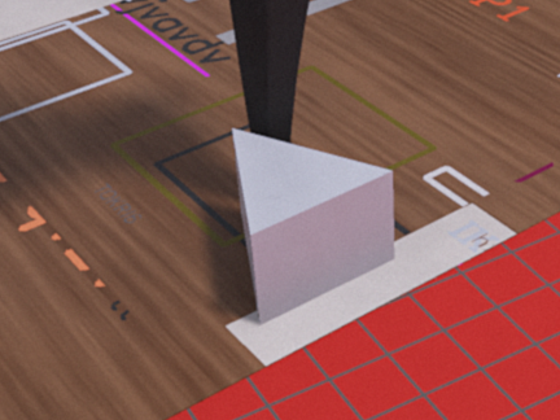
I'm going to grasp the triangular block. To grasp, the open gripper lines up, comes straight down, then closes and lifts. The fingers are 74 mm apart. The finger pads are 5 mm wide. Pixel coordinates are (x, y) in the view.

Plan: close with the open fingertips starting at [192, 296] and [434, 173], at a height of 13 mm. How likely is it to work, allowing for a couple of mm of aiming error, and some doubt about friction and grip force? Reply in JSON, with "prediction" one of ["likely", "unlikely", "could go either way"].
{"prediction": "could go either way"}
